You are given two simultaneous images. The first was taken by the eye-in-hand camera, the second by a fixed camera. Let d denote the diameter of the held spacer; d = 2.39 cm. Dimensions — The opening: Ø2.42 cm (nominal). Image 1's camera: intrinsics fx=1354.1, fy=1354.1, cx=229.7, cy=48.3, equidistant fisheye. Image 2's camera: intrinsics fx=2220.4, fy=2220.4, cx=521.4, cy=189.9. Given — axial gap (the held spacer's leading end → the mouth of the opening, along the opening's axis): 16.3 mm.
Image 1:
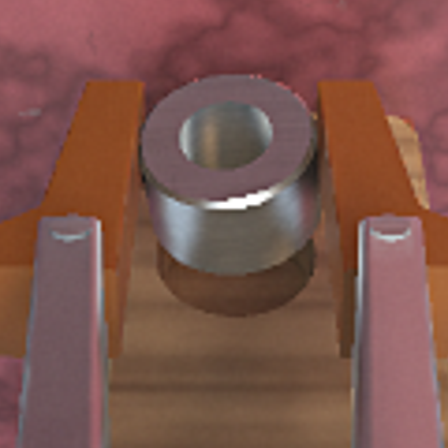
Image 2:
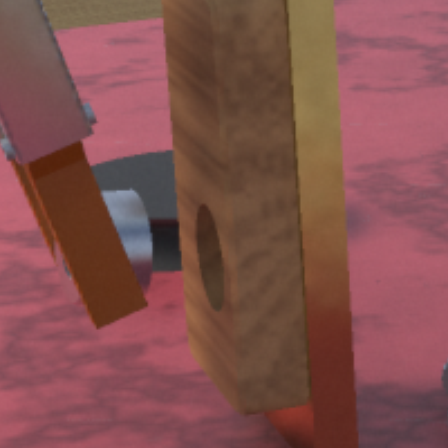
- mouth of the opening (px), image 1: (235, 254)
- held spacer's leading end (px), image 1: (236, 205)
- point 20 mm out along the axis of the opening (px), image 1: (236, 159)
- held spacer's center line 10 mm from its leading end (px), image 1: (229, 158)
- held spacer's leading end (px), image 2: (134, 244)
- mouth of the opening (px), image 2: (210, 257)
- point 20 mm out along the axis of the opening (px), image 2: (120, 270)
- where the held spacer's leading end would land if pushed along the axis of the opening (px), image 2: (208, 234)
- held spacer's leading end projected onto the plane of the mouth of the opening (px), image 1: (236, 282)
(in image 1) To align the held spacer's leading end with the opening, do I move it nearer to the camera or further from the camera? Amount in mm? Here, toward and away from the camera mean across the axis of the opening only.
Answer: 5.5 mm further
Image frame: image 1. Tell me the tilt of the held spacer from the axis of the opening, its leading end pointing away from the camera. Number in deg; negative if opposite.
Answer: 5
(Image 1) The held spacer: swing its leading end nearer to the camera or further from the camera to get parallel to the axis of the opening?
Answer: nearer
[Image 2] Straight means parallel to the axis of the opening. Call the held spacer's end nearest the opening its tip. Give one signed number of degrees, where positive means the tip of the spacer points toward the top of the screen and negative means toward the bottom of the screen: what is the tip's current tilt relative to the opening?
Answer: -3
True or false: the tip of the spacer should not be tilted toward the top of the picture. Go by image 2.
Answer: False
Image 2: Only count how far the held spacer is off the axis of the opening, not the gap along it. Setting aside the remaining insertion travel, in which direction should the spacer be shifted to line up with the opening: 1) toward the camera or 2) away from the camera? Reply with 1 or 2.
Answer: 2
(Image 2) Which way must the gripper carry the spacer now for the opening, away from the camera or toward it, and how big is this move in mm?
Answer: Away from the camera, 1.6 mm.
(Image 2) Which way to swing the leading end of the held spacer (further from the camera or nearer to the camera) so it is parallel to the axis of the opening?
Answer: nearer
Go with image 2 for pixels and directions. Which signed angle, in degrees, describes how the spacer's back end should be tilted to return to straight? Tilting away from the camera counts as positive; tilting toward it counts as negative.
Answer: +7°
